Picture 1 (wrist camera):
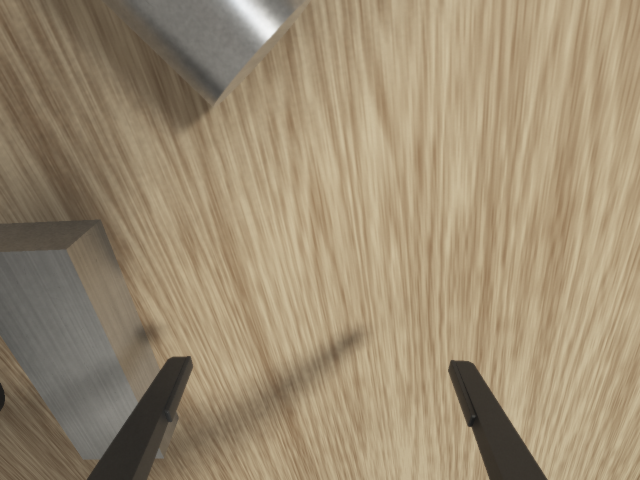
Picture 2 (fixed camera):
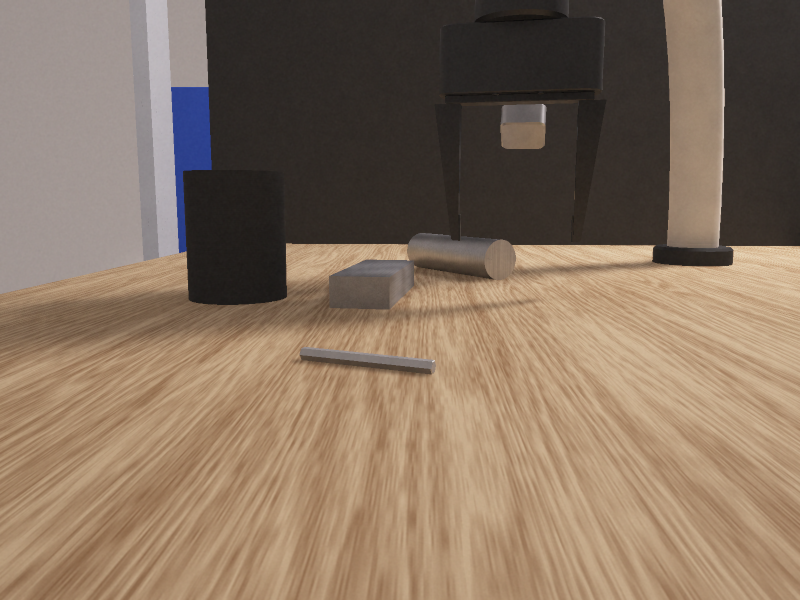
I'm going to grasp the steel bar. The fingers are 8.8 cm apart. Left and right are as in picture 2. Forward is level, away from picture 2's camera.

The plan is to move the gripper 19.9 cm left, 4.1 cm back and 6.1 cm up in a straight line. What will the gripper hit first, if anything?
The mug
